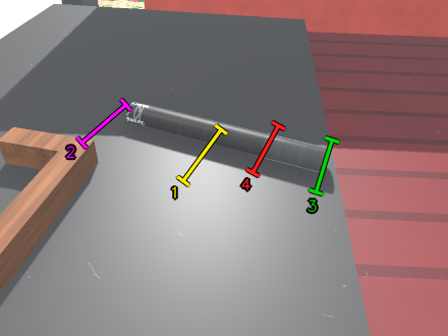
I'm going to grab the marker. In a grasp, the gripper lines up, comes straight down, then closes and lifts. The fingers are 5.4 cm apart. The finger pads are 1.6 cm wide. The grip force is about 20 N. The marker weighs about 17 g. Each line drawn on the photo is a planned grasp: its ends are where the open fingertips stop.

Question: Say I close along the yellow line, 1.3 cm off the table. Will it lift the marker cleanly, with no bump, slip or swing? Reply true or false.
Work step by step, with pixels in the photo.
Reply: Open fingertips: (183, 180) and (221, 129)
Way in: a finger hits the marker at (211, 123).
Answer: false
